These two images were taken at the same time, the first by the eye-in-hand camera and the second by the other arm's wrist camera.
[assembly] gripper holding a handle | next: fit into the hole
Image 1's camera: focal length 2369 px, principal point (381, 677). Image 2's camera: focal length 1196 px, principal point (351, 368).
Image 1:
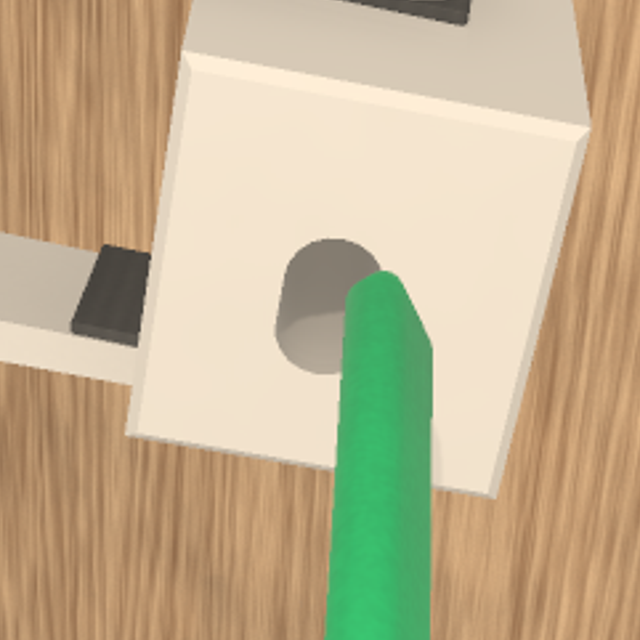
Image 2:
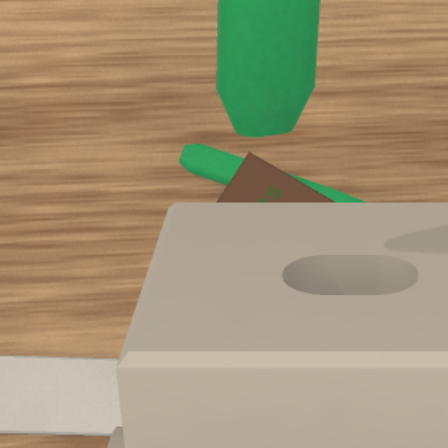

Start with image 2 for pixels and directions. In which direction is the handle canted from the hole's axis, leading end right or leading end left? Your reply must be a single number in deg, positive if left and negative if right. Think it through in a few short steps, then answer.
Leading end at (264, 129)
10 mm back along its center line: (268, 19)
If it were straight, that would be at (259, 19)
The difference has a component of 8.8 px right
At about 11.47 px/mm, that's 8.8 / 11.47 = 0.8 mm
Its tail end leans asin(0.8 / 10) = 5° that way, so its leading end points left
=> 5

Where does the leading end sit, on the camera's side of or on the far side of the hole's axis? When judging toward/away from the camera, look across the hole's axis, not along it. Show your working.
Image 2: leading end at (264, 129), hole at (350, 274)
Image 1: leading end at (390, 301), hole at (329, 307)
Let g be the gap along the axis, d the offset away from image 2's camera, and s the offset to the right in image 2
s ≈ -7.7 mm
In image 2 it looks 13.2 mm out along the axis: 0.9 g + 0.45 d + 0.02 s = 13.2
In image 1 it looks 4.8 mm across the axis (right is positive): 1.0 d - 0.07 s = 4.8
Solving: g = 12.7 mm, d = 4.3 mm
=> far side

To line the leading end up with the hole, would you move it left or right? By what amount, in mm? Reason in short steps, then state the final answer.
Leading end at (264, 129), hole at (350, 274)
Gap along the axis ≈ 12.8 mm
Pushed straight in, it lands at (269, 256)
Its miss has a component of 80.9 px left
Scale that way ≈ 10.46 px/mm
Offset = 80.9 / 10.46 = 7.7 mm
=> 7.7 mm right

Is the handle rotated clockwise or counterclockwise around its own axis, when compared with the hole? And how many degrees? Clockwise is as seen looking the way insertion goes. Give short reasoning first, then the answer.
Across its leading end, its midline runs from (237, 133) to (290, 125)
Matched to the hole, that would run from (233, 127) to (294, 132)
So it's rolled about 34° counterclockwise
=> 34 degrees counterclockwise
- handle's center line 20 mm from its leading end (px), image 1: (385, 444)
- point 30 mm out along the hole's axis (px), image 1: (316, 489)
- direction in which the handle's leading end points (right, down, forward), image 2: [-0.08, 0.86, 0.51]
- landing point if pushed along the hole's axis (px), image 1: (391, 231)

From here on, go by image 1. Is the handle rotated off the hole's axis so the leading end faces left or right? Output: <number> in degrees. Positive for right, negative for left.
0
